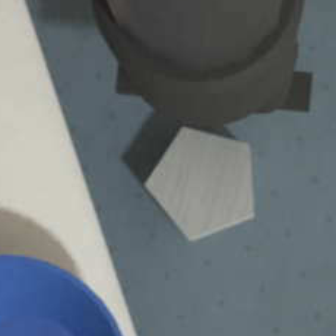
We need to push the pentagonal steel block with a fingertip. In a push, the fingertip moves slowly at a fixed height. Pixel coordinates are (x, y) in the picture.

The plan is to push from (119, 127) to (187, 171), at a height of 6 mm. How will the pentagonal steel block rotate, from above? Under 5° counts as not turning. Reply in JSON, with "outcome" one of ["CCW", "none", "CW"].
{"outcome": "none"}
